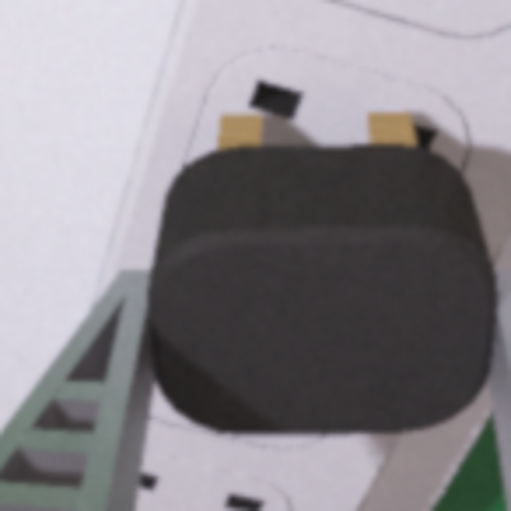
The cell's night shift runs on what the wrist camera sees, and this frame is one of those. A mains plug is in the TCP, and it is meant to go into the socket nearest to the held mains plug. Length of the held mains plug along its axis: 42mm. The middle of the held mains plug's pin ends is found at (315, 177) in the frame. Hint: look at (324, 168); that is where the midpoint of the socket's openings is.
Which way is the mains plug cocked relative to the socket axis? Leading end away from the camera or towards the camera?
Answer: away

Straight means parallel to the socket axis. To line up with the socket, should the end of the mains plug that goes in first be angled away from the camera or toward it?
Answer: toward

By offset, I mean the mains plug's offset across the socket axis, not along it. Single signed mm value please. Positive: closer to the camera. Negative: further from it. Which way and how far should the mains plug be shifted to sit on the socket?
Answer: -1.3

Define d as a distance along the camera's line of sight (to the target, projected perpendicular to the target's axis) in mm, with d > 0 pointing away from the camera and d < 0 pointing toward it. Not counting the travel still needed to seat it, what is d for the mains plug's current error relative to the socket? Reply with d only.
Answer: -1.3

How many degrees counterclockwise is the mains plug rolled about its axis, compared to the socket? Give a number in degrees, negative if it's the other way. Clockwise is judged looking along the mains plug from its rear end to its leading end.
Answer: 18

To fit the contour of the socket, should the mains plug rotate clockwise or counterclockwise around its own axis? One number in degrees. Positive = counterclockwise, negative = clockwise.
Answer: -18

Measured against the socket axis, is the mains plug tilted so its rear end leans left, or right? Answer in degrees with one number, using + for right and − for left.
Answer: 1

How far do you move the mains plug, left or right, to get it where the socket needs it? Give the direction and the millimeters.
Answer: 1.4 mm right

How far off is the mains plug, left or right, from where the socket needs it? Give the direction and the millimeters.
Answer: 1.4 mm left
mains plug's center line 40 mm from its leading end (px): (323, 337)
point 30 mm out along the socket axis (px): (326, 286)
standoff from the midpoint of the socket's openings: 4.7 mm
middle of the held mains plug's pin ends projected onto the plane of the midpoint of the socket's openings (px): (315, 161)
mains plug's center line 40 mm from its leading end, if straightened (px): (316, 351)
